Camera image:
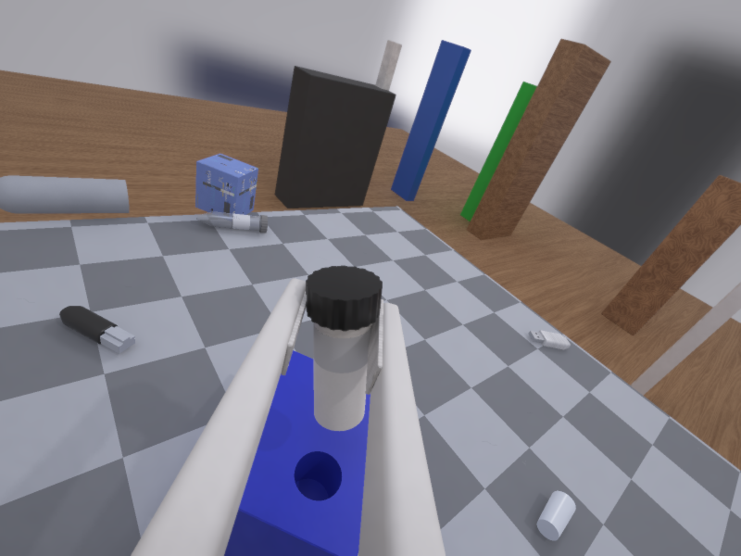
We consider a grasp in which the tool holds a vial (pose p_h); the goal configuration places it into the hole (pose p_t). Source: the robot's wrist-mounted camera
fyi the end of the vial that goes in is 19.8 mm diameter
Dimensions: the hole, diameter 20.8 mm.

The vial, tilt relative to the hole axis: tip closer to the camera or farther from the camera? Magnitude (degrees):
5° closer
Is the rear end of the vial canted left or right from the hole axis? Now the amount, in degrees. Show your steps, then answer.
Tip at (339, 412)
50 mm back along its center line: (343, 301)
If it were straight, that would be at (376, 319)
The difference has a component of 37.7 px left
At about 3.08 px/mm, that's 37.7 / 3.08 = 12.2 mm
Its rear end leans asin(12.2 / 50) = 14° that way, so its tip points right
Answer: 14° left
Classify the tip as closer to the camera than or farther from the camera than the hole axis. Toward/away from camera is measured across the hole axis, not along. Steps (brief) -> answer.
Tip at (339, 412), hole at (318, 474)
Gap along the axis ≈ 35.9 mm
Pushed straight in, it lands at (320, 459)
Its miss has a component of 14.5 px farther from the camera
Scale that way ≈ 2.27 px/mm
Offset = 14.5 / 2.27 = 6.4 mm
Answer: farther
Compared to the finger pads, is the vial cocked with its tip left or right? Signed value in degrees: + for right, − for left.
+13
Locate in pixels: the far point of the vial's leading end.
(346, 396)
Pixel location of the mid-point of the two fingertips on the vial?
(342, 303)
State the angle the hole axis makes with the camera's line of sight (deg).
28
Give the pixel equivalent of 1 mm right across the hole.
2.3
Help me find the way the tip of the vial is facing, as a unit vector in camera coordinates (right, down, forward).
[-0.07, 0.89, 0.44]
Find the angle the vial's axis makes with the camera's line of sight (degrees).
43
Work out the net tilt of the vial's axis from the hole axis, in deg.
15
